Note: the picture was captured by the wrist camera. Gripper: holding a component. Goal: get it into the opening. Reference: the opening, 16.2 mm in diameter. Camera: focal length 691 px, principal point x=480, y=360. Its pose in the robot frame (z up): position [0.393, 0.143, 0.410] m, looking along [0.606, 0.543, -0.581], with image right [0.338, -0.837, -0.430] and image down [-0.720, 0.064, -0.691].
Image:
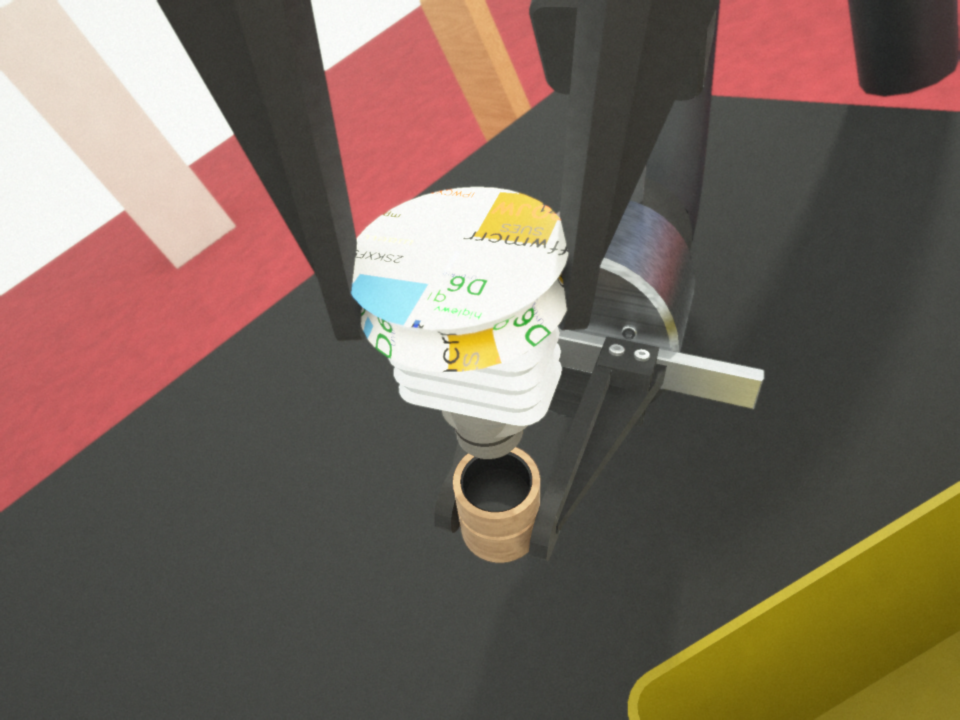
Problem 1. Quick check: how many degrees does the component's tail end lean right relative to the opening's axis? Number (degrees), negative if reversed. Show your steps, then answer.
Leading end at x=490, y=432
50 mm back along its center line: x=458, y=262
If it were straight, that would be at x=474, y=268
The difference has a component of 15.5 px left
At about 5.62 px/mm, that's 15.5 / 5.62 = 2.8 mm
Its tail end leans asin(2.8 / 50) = 3° that way, so its leading end points right
Answer: -3

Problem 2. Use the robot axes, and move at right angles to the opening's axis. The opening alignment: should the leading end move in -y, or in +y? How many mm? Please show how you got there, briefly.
Move right ≈ 0.4 mm, along [0.40, -0.84, -0.36]
Move away from the camera ≈ -5.7 mm, along [0.92, 0.37, 0.16]
y: 0.4 × -0.84 + -5.7 × 0.37 = -2.4 mm
Answer: 2.4 mm -y

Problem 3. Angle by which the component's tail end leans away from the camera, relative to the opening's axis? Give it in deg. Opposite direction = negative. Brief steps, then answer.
If it were straight, the component would be seen about 36° from end-on
It's seen about 38° from end-on
Its tail end leans 38 - 36 = 2° away from the camera, so its leading end points towards the camera
Answer: 2

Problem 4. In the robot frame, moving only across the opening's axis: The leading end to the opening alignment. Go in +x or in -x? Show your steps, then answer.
Move right ≈ 0.4 mm, along [0.40, -0.84, -0.36]
Move away from the camera ≈ -5.7 mm, along [0.92, 0.37, 0.16]
x: 0.4 × 0.4 + -5.7 × 0.92 = -5.1 mm
Answer: -x

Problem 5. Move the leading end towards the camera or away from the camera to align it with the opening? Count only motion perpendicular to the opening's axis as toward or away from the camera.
Towards

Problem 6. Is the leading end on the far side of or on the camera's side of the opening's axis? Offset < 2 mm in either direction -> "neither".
Far side

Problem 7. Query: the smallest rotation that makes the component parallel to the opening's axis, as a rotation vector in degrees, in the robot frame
[4, -1, 0]

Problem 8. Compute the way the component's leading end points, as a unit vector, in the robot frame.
[-0.02, 0.33, -0.94]

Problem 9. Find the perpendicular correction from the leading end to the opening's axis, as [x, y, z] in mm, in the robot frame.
[-5.0, -2.4, -1.0]
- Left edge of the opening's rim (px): x=462, y=483
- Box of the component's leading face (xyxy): [458, 408, 521, 458]
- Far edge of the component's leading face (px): x=487, y=408
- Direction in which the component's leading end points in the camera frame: [0.13, 0.68, 0.72]
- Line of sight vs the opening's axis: 32°
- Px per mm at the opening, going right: 4.2
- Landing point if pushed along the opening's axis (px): x=492, y=460
